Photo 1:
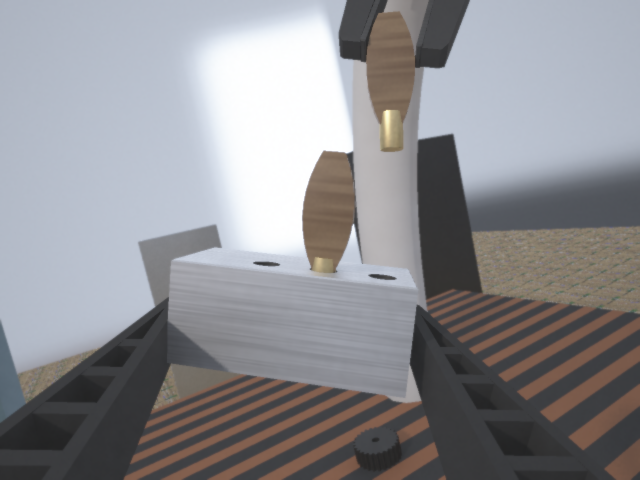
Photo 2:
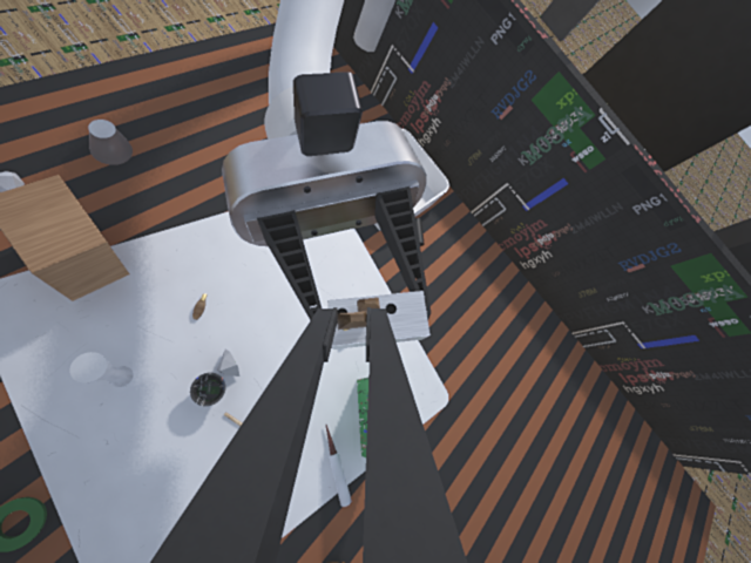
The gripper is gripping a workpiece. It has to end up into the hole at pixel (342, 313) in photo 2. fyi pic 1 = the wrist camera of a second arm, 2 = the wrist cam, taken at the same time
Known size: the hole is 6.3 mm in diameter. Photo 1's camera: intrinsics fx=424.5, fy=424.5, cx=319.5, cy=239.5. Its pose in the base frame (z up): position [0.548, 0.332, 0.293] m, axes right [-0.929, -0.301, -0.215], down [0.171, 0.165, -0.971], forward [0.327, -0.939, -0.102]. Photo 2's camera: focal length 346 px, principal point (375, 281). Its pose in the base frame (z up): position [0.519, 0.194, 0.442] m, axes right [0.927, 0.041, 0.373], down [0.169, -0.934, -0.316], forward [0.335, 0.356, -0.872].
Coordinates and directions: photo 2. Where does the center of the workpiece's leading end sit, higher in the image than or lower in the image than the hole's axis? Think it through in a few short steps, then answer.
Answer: Tip at (345, 324), hole at (342, 313)
Gap along the axis ≈ 28.5 mm
Pushed straight in, it lands at (345, 332)
Its miss has a component of 18.6 px toward the bottom of the picture
Scale that way ≈ 1.92 px/mm
Offset = 18.6 / 1.92 = 9.7 mm
So: lower

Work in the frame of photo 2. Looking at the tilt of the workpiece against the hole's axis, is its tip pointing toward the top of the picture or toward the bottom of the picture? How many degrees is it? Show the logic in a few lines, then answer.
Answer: Tip at (345, 324)
30 mm back along its center line: (356, 318)
If it were straight, that would be at (345, 312)
The difference has a component of 5.4 px toward the bottom of the picture
At about 2.79 px/mm, that's 5.4 / 2.79 = 1.9 mm
Its back end leans asin(1.9 / 30) = 4° that way, so its tip points toward the top of the picture
So: up, 4 degrees
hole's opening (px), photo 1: (382, 276)
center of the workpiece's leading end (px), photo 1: (391, 149)
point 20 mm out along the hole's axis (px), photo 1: (392, 185)
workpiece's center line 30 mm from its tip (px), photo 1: (388, 21)
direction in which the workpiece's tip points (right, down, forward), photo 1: [0.02, 1.00, 0.01]
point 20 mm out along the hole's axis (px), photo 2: (341, 306)
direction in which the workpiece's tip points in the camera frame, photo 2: [-0.22, 0.19, 0.96]
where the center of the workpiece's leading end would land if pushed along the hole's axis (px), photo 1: (378, 269)

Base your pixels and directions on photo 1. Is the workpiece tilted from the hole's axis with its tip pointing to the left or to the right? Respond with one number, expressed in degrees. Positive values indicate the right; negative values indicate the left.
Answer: 7

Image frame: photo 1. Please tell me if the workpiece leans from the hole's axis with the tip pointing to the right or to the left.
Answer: right
